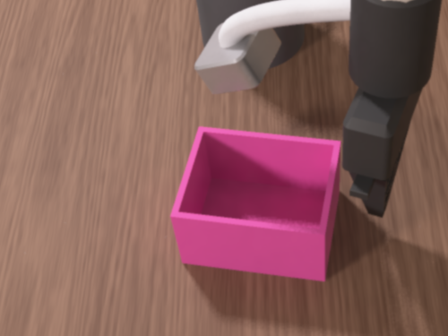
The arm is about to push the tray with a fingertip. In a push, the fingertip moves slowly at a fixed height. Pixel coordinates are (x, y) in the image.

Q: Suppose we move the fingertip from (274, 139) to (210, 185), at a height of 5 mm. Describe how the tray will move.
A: It slides, and turns counterclockwise by about 30° (seen from above).
